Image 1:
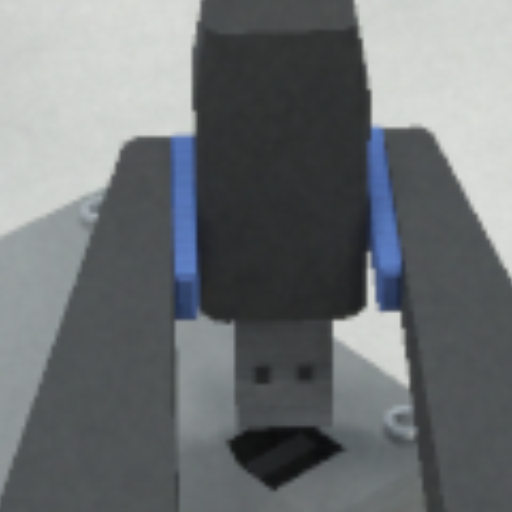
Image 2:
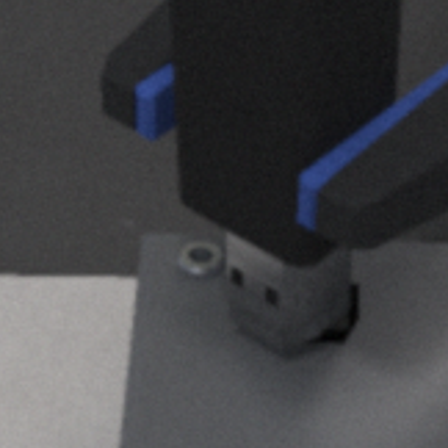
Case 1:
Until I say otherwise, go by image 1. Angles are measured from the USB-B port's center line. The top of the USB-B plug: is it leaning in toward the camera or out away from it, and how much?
Out away from the camera, 3 degrees

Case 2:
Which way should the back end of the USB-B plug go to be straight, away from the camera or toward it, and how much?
Toward the camera, 3 degrees.

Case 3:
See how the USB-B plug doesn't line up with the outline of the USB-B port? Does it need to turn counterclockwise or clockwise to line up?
counterclockwise

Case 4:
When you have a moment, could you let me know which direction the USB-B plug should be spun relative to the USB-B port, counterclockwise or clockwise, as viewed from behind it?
Counterclockwise

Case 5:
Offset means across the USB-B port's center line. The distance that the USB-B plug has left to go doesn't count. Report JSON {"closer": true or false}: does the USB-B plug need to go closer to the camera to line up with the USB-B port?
{"closer": true}

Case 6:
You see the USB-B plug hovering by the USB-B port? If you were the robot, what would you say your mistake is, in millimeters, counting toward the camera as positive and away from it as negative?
-3 mm

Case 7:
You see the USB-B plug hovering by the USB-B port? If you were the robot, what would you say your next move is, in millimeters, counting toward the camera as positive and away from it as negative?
+3 mm
